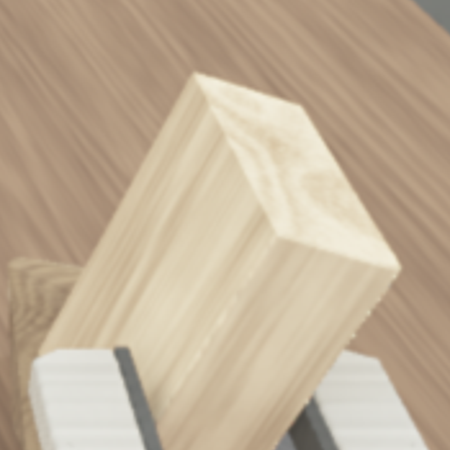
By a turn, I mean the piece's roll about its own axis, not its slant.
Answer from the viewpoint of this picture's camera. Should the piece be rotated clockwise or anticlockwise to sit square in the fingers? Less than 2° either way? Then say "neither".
anticlockwise
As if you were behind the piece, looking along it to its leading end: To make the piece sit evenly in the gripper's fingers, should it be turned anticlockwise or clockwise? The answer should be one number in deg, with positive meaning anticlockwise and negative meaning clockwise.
18
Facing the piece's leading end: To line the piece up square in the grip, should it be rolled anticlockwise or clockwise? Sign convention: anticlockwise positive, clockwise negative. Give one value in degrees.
-18
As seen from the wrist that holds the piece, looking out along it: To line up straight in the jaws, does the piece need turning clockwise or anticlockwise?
anticlockwise
